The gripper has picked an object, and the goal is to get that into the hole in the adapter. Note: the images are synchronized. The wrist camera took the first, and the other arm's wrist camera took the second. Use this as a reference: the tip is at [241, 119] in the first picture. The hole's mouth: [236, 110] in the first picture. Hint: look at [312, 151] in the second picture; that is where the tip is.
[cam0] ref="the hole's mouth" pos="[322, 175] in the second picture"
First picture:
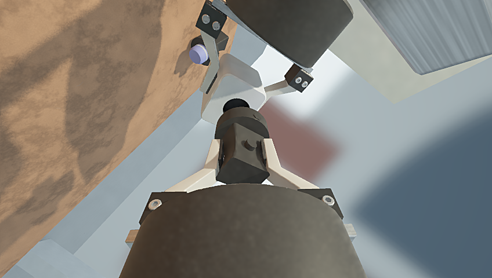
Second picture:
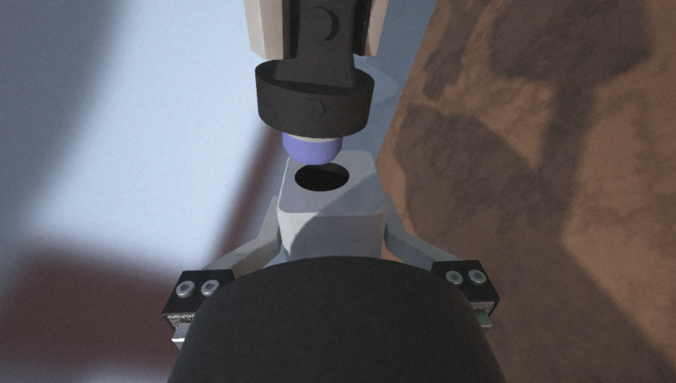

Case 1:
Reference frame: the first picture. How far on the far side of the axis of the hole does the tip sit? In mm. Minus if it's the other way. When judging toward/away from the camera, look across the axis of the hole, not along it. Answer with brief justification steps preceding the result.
The first picture: tip at [241, 119], hole at [236, 110]
The second picture: tip at [312, 151], hole at [322, 175]
Let g be the gap along the axis, d the offset away from the first picture's camera, and s the offset to the right in the first picture
s ≈ 3.8 mm
In the first picture it looks 7.9 mm out along the axis: 0.56 g + 0.83 d - 0.02 s = 7.9
In the second picture it looks 10.1 mm out along the axis: 0.85 g + 0.44 d - 0.3 s = 10.1
Solving: g = 12.7 mm, d = 1.1 mm
Final answer: 1.1
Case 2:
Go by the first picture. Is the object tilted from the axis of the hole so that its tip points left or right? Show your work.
Tip at [241, 119]
50 mm back along its center line: [242, 157]
If it were straight, that would be at [247, 162]
The difference has a component of 4.6 px left
At about 1.48 px/mm, that's 4.6 / 1.48 = 3.1 mm
Its tail end leans asin(3.1 / 50) = 4° that way, so its tip points right
Final answer: Right
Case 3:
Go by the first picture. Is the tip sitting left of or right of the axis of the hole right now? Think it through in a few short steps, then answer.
Tip at [241, 119], hole at [236, 110]
Gap along the axis ≈ 12.9 mm
Pushed straight in, it lands at [240, 110]
Its miss has a component of 4.2 px right
Scale that way ≈ 1.1 px/mm
Offset = 4.2 / 1.1 = 3.8 mm
Final answer: Right
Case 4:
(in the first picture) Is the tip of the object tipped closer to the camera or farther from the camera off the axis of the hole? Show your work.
If it were straight, the object would be seen about 37° from end-on
It's seen about 31° from end-on
Its tail end leans 37 - 31 = 6° closer to the camera, so its tip points farther from the camera
Final answer: Farther
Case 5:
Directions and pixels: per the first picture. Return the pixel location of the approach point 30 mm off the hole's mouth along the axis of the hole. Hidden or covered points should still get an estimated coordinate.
[238, 131]
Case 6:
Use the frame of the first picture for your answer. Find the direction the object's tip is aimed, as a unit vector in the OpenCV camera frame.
[-0.04, -0.61, 0.79]
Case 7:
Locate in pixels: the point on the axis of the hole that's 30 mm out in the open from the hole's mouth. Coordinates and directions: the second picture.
[318, 109]
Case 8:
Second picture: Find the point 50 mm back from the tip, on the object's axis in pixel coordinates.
[320, 6]
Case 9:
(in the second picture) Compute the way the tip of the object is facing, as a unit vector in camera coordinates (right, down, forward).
[-0.12, 0.77, 0.63]
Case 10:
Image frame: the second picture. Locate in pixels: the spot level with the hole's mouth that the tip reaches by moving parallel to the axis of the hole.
[314, 177]
